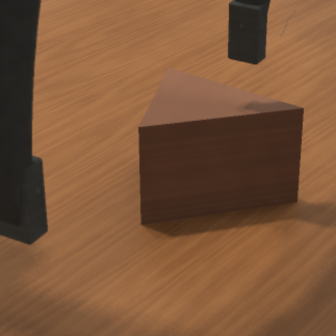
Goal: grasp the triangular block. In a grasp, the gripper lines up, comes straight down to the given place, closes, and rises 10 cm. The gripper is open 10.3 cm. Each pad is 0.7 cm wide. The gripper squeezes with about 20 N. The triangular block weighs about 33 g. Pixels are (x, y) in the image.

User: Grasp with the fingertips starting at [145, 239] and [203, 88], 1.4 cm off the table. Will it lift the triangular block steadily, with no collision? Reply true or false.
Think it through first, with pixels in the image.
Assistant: Way in: clear.
The fingers overlap it by 2.1 cm from their tips.
Width at the pads: 4.1 cm
Once gripped, the pads press on it about 25° from head-on.
Weight: about 33 g
Center of mass: [203, 147], 0.8 cm horizontally from the middle of where it's gripped
The pads can hold that.
Answer: true
